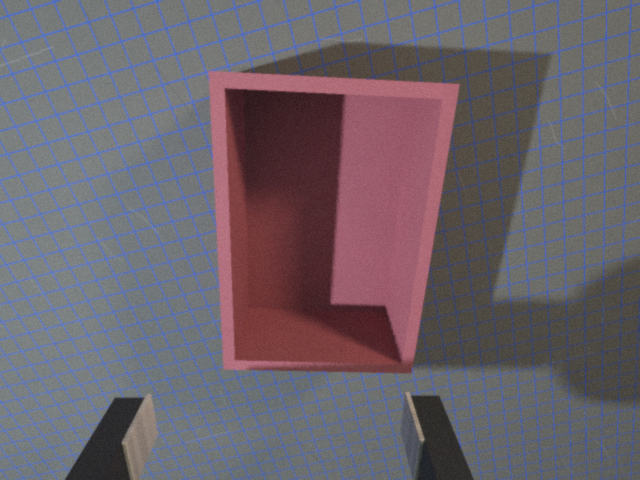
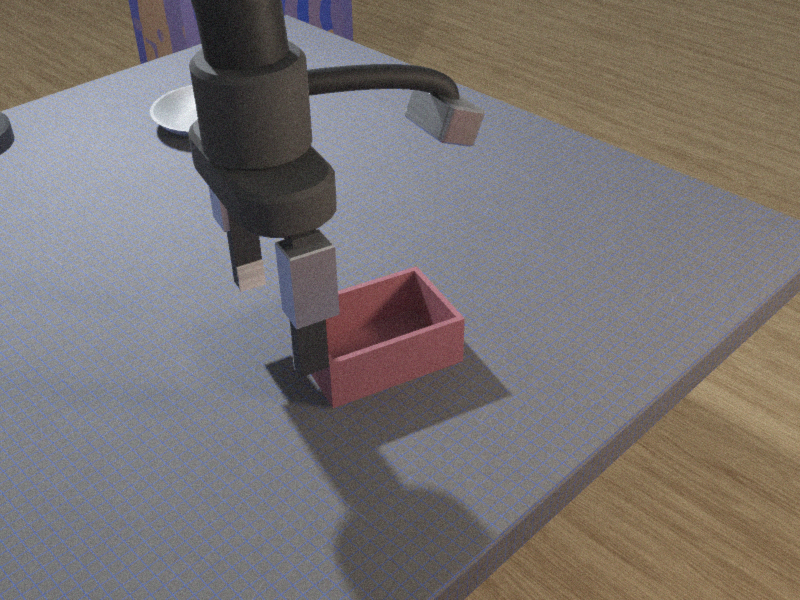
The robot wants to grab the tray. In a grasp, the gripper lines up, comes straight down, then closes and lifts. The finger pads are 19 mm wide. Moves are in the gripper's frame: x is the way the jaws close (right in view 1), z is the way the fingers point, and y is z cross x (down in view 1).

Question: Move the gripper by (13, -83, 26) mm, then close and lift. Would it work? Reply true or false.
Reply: true
